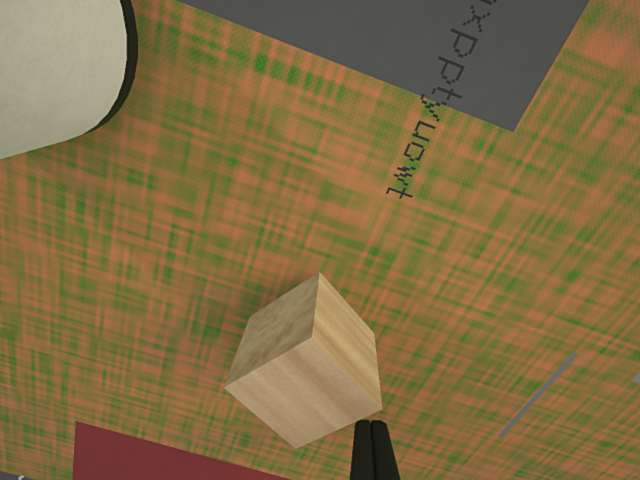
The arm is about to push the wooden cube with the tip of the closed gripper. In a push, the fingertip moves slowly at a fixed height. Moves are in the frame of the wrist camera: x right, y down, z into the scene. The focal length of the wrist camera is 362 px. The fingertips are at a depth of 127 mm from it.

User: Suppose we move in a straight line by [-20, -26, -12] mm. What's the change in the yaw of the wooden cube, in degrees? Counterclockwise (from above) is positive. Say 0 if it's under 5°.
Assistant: -25
